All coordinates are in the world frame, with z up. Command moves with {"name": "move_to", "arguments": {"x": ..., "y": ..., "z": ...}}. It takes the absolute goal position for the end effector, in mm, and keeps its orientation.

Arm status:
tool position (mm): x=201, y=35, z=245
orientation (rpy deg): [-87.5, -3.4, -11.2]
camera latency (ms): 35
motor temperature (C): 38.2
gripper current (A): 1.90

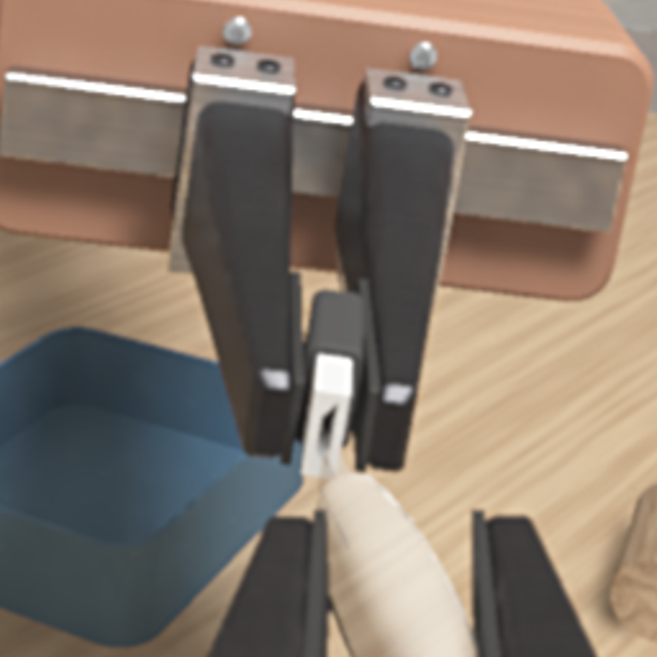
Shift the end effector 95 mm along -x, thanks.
{"name": "move_to", "arguments": {"x": 106, "y": 35, "z": 245}}
